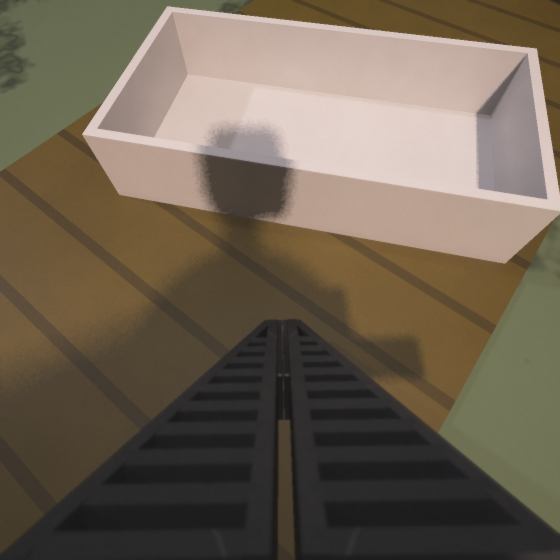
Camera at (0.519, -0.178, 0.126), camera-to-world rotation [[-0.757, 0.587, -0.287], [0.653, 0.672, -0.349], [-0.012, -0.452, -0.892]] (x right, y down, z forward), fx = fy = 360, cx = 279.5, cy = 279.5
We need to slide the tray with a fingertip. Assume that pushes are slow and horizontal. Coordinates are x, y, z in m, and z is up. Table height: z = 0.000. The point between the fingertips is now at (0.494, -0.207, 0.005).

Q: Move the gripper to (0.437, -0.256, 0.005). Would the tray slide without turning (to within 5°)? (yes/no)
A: yes

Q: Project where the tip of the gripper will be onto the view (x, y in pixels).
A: (309, 174)

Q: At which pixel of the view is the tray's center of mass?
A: (320, 134)
